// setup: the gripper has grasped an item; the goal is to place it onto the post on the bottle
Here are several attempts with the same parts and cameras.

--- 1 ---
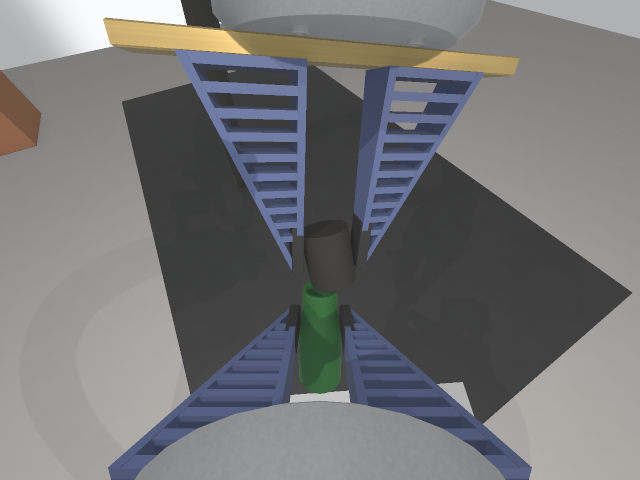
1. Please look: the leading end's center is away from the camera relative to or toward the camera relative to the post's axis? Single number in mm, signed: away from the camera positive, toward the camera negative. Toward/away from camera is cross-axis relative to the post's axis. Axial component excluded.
-1.9

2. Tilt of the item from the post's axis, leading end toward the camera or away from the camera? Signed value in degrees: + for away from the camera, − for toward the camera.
2.4
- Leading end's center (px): (333, 279)
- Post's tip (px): (319, 288)

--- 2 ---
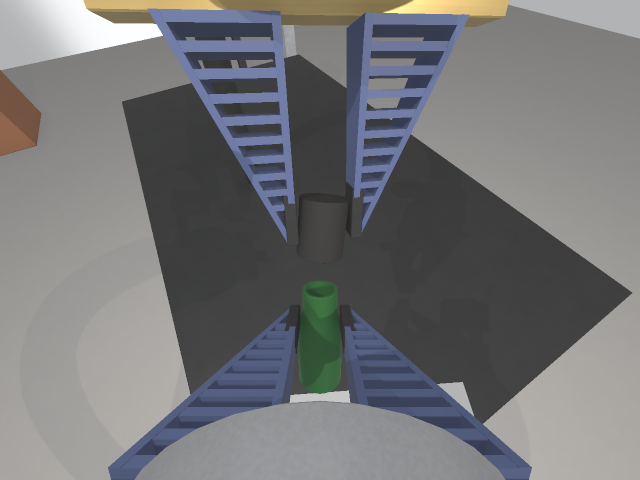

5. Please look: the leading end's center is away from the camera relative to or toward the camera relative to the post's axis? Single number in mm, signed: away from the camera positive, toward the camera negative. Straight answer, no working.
0.3

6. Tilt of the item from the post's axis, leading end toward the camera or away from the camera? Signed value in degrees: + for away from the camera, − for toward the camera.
0.2
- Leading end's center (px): (319, 253)
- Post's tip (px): (319, 288)
